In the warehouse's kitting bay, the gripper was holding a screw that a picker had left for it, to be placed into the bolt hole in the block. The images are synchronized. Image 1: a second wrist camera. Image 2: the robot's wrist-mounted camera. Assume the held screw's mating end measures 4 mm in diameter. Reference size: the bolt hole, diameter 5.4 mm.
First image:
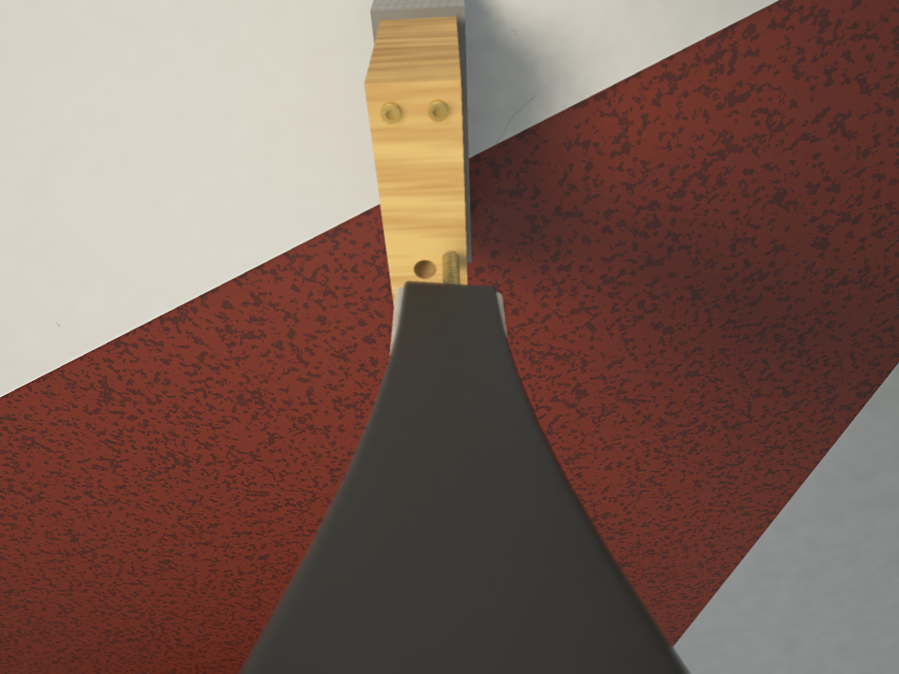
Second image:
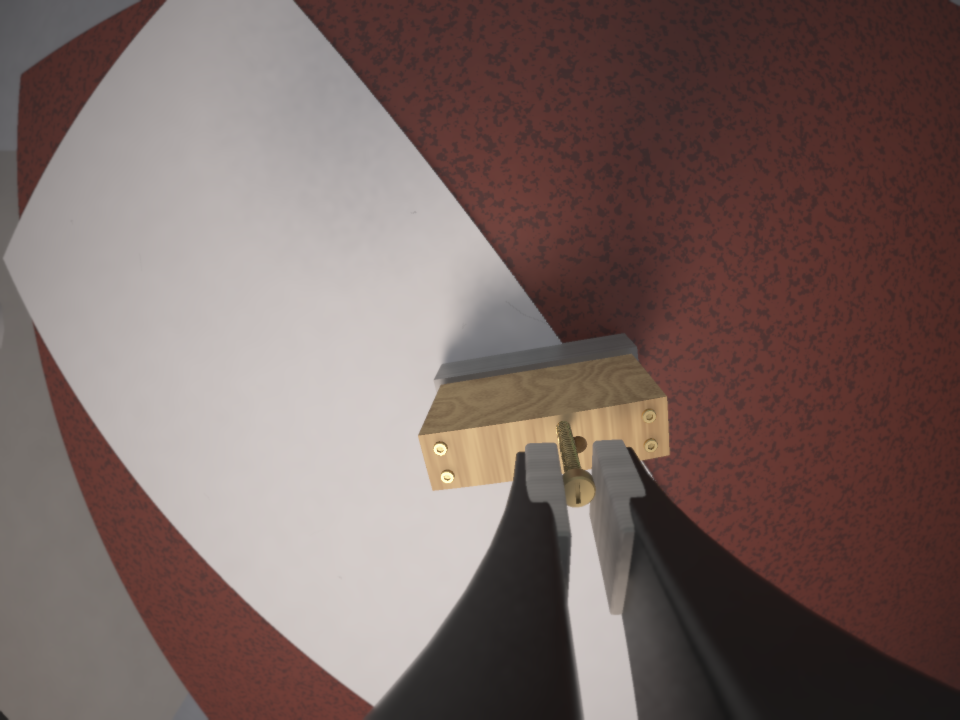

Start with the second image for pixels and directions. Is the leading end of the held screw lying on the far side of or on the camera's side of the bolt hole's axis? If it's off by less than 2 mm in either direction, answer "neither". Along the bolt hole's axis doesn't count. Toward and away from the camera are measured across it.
Camera's side
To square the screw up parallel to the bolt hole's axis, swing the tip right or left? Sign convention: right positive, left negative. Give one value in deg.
0
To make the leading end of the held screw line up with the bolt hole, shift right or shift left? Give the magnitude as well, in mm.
2.7 mm right
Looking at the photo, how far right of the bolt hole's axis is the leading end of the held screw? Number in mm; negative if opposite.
-2.7
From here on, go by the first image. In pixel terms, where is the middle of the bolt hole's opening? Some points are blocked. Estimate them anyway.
(425, 269)
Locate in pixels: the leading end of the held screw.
(450, 257)
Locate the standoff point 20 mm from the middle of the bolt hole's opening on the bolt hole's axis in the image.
(423, 326)
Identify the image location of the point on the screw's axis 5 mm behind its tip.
(450, 270)
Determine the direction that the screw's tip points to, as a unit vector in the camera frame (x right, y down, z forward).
[-0.01, -0.67, 0.74]
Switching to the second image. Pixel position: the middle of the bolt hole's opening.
(577, 444)
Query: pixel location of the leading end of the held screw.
(563, 427)
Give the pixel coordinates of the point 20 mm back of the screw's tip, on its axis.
(571, 463)
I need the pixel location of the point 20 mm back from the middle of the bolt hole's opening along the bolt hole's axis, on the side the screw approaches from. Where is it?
(587, 482)
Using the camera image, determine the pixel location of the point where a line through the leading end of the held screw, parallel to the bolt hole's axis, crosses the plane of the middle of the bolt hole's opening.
(563, 427)
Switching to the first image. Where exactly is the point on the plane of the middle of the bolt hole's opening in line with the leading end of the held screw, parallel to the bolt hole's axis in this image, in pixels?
(450, 256)
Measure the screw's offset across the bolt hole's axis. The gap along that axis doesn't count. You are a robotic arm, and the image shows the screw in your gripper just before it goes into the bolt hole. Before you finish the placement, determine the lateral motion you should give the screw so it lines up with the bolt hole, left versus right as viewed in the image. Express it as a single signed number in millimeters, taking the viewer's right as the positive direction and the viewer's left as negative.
-5.8 mm
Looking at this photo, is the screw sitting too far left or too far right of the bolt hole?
It's sitting too far right.
